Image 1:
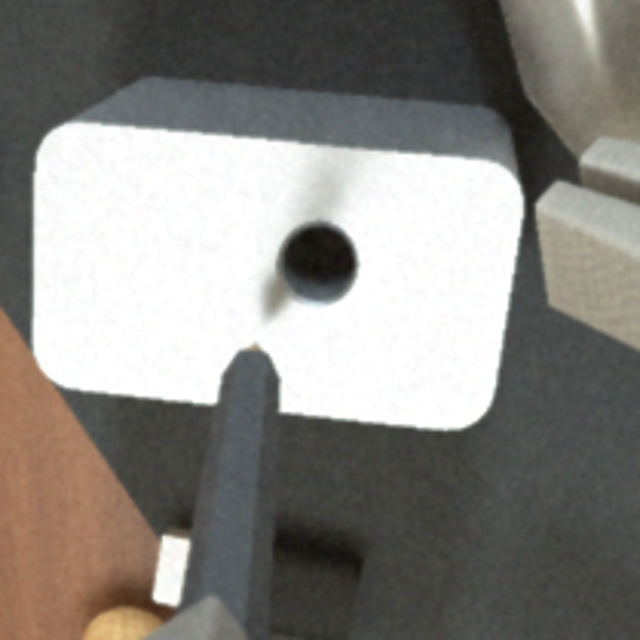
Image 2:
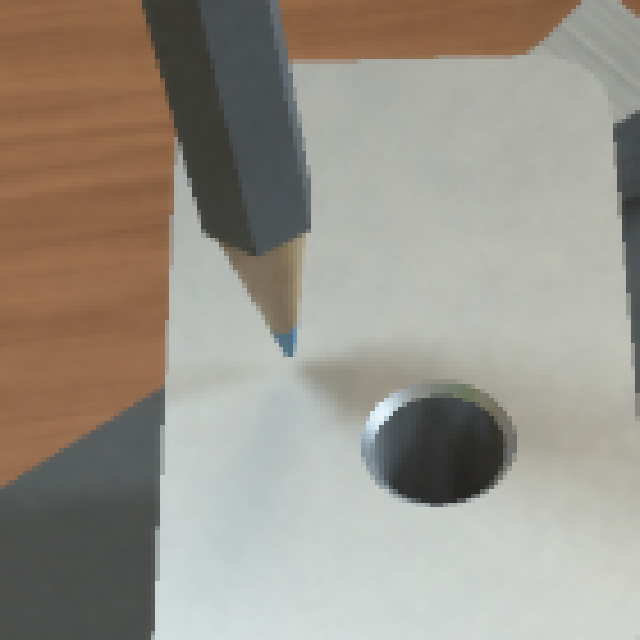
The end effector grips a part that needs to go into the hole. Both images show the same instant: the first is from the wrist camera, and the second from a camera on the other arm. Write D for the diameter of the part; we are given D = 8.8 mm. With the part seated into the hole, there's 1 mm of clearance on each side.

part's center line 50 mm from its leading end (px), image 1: (242, 451)
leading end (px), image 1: (255, 343)
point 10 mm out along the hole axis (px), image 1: (312, 280)
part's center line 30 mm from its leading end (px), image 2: (229, 80)
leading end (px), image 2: (289, 352)
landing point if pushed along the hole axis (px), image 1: (256, 340)
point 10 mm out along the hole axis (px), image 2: (431, 359)
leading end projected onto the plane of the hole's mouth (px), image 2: (292, 367)
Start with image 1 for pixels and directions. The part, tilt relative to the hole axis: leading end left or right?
left
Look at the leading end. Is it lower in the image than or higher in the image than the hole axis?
lower
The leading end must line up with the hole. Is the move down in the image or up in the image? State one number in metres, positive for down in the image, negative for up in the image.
-0.0111
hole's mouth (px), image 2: (438, 442)
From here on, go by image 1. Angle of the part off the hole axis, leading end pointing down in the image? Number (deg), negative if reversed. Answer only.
0
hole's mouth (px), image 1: (318, 265)
